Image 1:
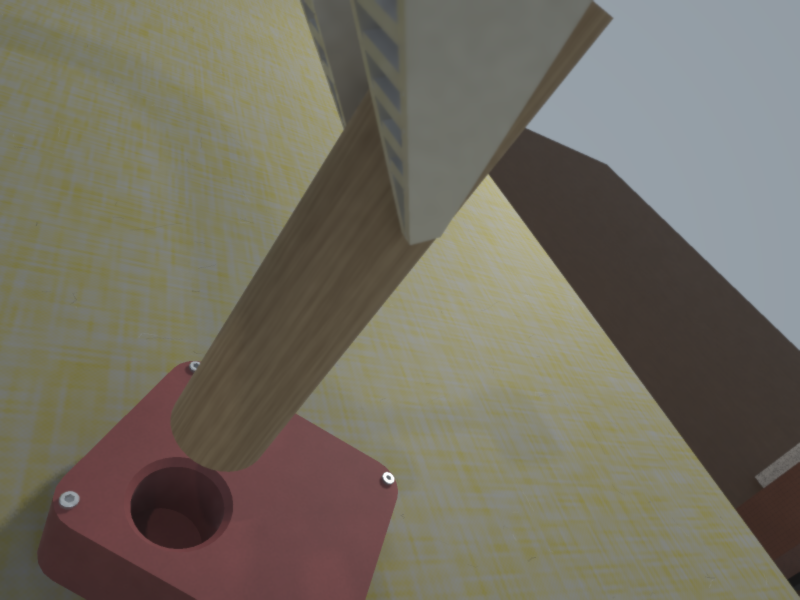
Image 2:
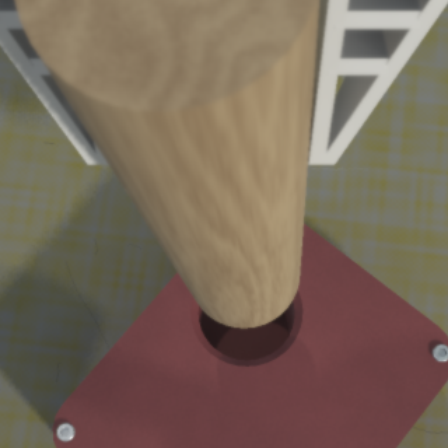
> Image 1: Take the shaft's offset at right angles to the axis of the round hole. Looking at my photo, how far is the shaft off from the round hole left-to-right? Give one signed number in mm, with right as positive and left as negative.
+0.7 mm
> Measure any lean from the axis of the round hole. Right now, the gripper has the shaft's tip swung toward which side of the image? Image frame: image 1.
Left
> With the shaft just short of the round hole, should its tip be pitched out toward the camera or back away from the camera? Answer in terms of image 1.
Out toward the camera
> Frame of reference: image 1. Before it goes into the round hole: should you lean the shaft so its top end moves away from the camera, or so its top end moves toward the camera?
away
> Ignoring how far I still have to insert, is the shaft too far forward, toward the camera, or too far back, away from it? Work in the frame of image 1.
It's too far forward.
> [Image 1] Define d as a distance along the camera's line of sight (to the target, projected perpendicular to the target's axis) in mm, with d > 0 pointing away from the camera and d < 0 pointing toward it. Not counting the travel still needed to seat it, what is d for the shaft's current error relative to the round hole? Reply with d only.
-1.3
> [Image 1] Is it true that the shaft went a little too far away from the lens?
No
